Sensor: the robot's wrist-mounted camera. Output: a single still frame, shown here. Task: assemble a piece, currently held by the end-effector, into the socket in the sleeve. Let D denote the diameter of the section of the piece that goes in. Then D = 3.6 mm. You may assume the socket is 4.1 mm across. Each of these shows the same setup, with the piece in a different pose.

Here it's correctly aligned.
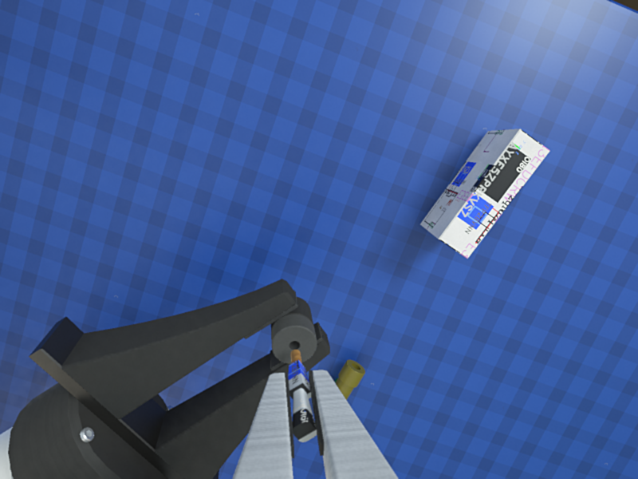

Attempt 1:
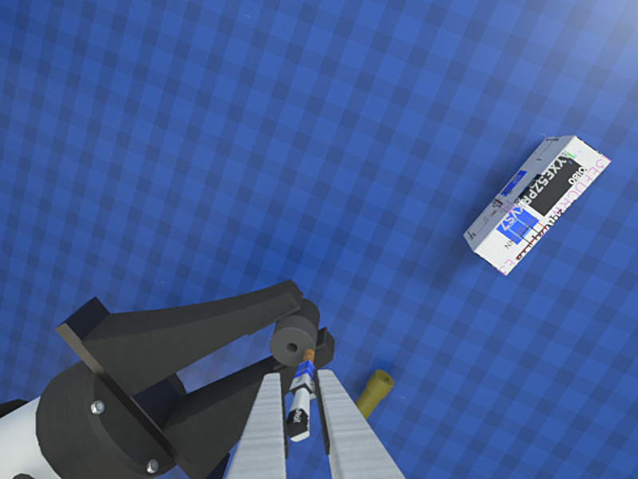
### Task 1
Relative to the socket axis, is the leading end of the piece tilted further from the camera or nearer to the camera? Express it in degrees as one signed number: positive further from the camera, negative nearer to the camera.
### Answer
0

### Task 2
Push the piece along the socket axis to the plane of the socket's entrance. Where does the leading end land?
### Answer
[310, 349]

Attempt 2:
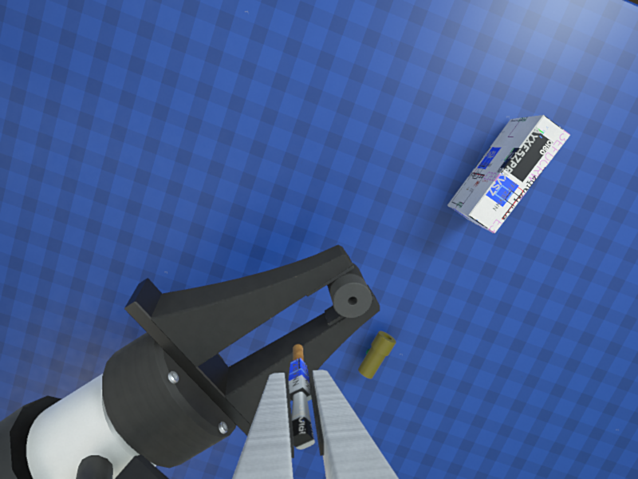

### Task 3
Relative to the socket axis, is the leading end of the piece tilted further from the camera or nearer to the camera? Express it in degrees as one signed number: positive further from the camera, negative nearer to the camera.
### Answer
-9

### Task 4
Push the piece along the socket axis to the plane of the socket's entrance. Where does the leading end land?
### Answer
[292, 308]

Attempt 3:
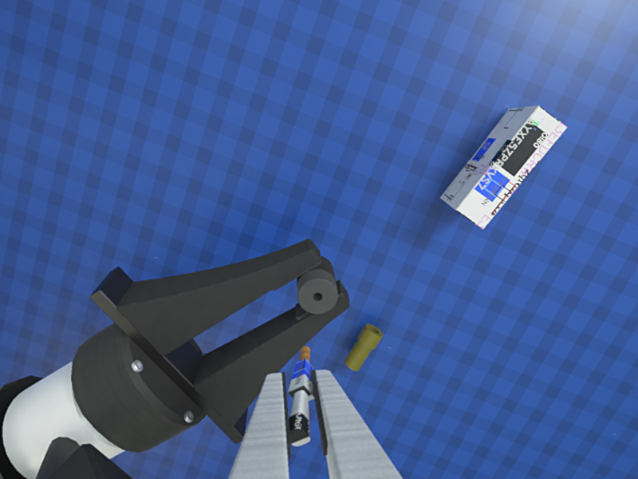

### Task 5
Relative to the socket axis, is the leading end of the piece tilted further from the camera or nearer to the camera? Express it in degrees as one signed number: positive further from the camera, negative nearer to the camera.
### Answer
-3

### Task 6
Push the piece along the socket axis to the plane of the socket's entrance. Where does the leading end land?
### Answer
[303, 307]
